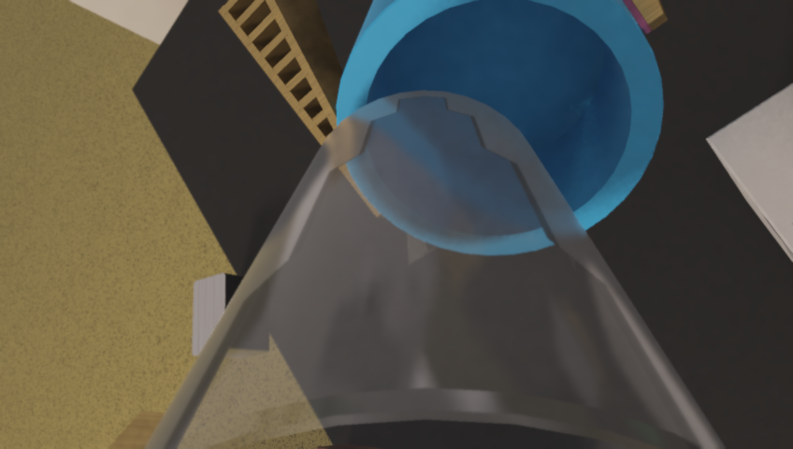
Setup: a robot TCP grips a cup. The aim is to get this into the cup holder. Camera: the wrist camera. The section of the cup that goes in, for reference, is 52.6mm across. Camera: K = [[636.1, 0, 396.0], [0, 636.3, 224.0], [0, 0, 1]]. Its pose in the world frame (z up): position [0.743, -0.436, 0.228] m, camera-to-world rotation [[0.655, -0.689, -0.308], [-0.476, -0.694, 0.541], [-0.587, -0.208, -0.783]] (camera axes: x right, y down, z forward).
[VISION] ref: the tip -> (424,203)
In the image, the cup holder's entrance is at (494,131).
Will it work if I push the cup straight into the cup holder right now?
Not yet. Swing the cup's tail end 4.2° left and 4.6° away from the camera, pivoting on its tip. Move the cup 14.9 mm right and 11.9 mm toward the camera. Then slide it straight in.
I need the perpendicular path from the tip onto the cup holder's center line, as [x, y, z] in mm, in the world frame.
[18.3, -5.3, -0.1]
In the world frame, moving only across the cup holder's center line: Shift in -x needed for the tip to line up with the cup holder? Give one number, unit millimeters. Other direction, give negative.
-18.3
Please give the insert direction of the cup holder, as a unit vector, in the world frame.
[0.22, 0.79, -0.57]
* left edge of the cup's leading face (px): (308,203)
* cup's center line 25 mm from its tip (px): (425,268)
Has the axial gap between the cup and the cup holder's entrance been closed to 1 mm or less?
no
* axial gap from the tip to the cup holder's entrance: 12.5 mm
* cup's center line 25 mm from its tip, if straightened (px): (416,276)
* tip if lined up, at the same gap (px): (495,159)
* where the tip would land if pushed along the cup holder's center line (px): (428,173)
